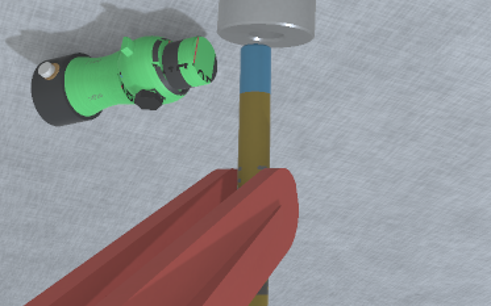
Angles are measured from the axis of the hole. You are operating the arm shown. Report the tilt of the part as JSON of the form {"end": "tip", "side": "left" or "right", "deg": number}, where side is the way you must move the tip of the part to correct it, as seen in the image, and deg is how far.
{"end": "tip", "side": "right", "deg": 2.0}
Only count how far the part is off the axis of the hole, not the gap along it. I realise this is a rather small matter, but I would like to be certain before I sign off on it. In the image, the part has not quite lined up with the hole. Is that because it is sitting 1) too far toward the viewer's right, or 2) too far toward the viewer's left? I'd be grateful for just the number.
2
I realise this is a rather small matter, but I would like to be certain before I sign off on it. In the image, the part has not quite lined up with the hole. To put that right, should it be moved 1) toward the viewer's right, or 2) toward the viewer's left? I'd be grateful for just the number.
1
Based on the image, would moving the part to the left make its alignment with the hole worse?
Yes
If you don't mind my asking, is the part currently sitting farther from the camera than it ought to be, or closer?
closer
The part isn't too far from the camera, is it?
No, it isn't.
